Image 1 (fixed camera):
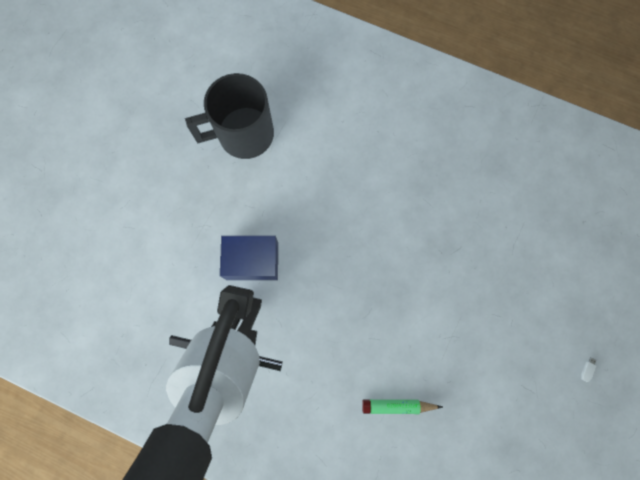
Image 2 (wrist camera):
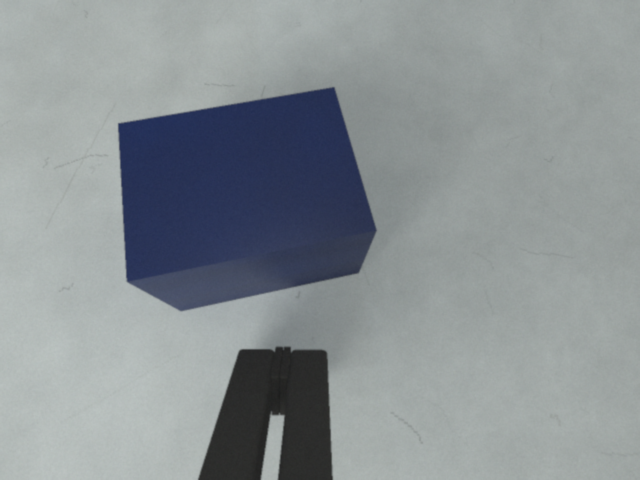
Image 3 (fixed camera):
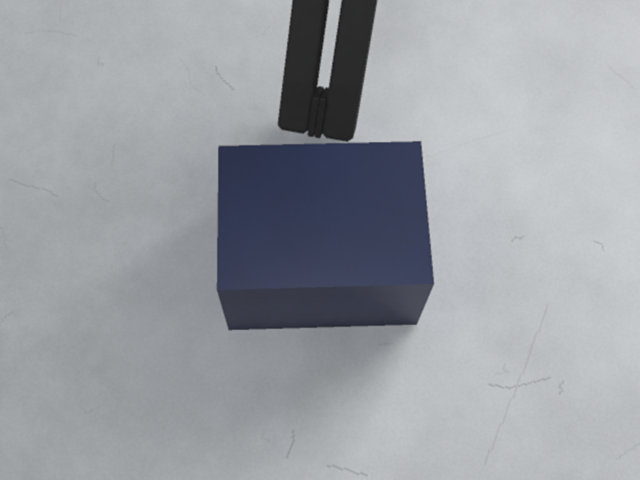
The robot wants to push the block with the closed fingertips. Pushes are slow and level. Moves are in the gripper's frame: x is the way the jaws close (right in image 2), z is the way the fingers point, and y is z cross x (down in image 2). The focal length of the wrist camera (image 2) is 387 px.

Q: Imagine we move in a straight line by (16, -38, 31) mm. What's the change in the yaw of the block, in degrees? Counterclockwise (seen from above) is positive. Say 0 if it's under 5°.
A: 30
